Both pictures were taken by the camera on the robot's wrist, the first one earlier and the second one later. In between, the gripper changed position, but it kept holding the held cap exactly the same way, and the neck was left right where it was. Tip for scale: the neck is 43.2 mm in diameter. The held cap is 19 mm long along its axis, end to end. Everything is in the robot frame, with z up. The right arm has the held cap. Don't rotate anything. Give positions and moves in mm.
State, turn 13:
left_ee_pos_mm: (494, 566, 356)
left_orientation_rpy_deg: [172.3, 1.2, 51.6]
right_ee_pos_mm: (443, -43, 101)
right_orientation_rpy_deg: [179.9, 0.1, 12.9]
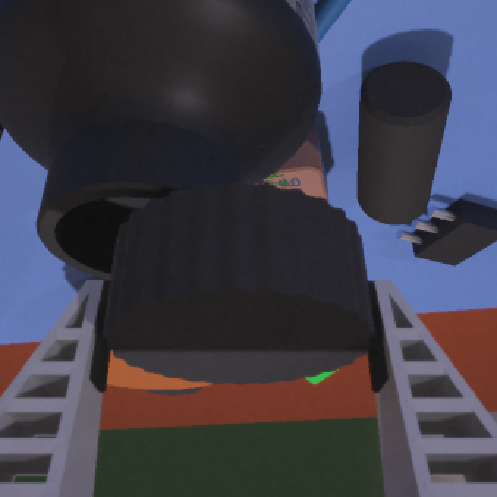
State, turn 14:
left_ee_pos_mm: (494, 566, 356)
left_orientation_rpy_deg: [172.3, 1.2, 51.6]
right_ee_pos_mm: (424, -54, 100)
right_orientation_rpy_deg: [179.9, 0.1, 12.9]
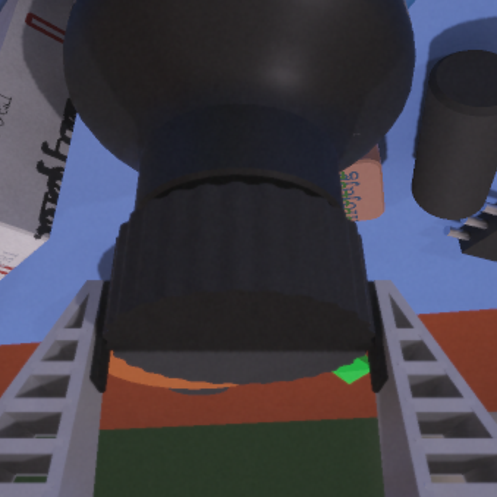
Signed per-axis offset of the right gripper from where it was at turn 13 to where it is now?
(-19, -11, -1)

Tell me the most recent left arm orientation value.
[172.3, 1.2, 51.6]

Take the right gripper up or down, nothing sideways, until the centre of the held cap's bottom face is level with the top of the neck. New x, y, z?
(424, -54, 96)

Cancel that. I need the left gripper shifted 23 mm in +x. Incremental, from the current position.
(23, 0, 0)
